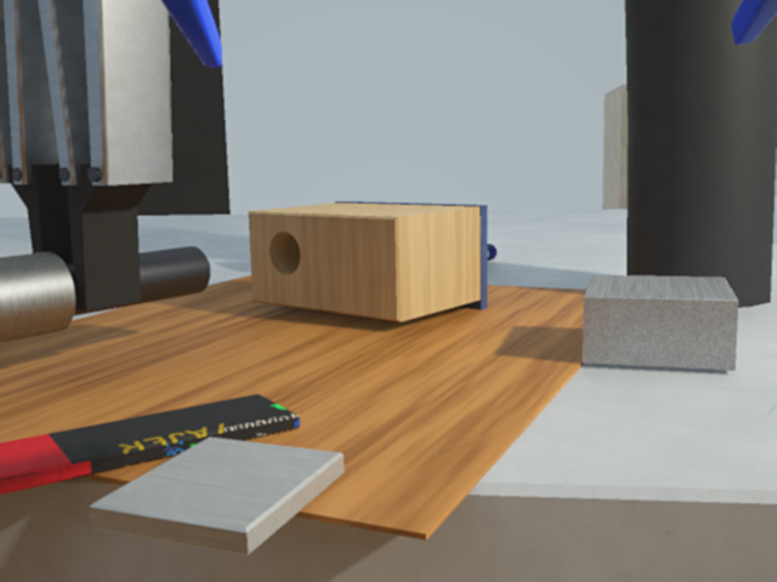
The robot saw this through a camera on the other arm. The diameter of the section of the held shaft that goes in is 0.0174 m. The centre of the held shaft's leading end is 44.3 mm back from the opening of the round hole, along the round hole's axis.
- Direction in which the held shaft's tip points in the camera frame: [0.63, -0.14, 0.77]
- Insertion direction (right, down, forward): [0.63, -0.14, 0.77]
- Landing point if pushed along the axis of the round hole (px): (286, 255)
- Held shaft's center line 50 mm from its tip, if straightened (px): (74, 288)

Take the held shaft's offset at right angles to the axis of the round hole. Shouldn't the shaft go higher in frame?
Yes

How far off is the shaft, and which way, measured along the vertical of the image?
1.0 mm toward the bottom
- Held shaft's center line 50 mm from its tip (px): (74, 288)
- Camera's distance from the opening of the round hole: 34.9 cm
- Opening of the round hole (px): (284, 253)

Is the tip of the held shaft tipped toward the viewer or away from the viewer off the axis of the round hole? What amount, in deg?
0 degrees
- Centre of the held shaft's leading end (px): (198, 269)
